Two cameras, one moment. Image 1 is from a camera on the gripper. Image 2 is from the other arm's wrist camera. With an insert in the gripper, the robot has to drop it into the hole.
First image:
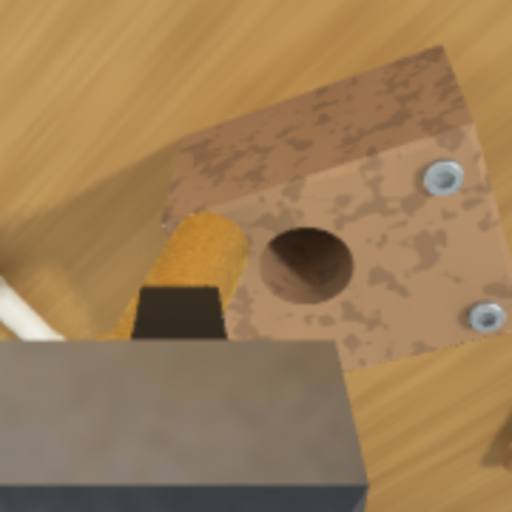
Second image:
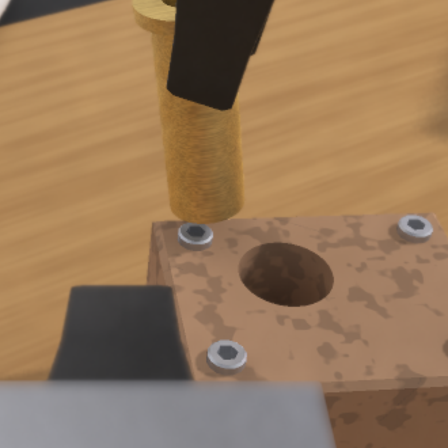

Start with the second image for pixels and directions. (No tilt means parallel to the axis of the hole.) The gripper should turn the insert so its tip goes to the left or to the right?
So the tip goes to the left.
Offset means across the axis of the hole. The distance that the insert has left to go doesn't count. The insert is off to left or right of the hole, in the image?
Left
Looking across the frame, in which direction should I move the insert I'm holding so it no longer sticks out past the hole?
To the right.
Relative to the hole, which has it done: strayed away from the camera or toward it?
away
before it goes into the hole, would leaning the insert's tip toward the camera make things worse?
yes
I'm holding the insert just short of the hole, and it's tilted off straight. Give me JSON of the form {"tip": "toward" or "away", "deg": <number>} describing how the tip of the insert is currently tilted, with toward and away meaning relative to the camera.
{"tip": "toward", "deg": 2}
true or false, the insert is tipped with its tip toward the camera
true
